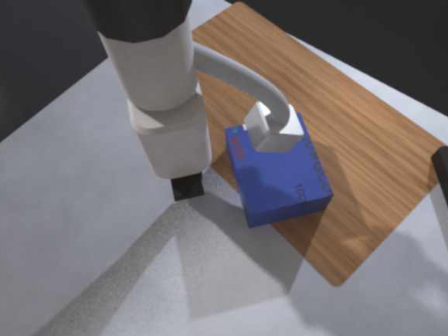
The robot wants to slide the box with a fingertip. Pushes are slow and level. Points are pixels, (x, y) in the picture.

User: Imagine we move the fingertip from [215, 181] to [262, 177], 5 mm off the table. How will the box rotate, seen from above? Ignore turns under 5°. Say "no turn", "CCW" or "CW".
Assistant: no turn
